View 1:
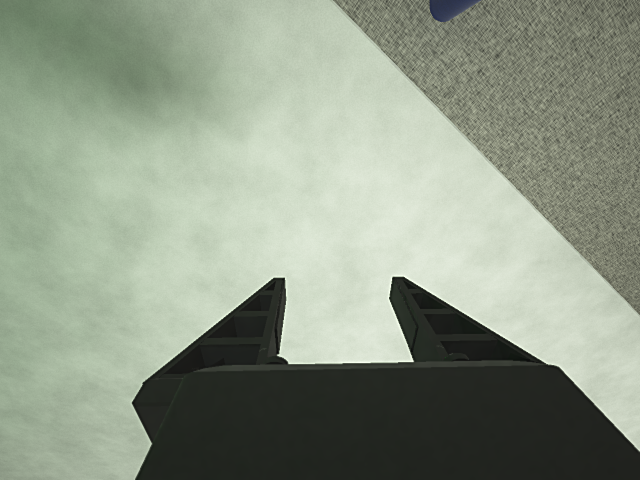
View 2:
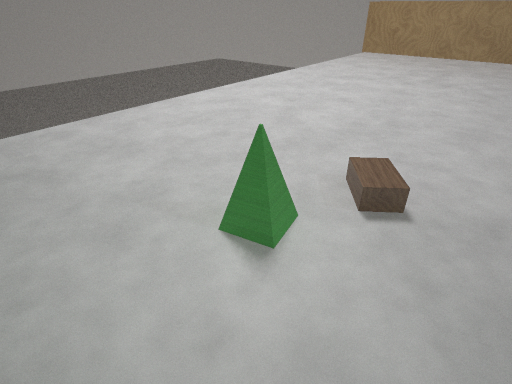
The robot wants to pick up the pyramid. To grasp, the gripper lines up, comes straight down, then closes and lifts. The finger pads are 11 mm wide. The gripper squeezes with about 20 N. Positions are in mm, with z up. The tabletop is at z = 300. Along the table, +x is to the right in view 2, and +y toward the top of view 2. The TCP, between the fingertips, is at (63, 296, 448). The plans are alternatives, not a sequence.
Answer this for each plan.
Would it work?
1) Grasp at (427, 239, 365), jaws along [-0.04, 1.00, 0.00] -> No.
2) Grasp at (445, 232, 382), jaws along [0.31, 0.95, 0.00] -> Yes.
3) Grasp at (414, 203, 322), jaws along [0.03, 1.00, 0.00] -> No.
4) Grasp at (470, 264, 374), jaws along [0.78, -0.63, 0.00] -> No.
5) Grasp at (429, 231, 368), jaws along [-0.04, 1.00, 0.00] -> No.
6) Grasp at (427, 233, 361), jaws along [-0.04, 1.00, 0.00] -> No.
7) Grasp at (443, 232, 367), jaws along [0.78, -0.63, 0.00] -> Yes.
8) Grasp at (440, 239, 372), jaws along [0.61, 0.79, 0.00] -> Yes.
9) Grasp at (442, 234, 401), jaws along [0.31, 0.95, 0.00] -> No.
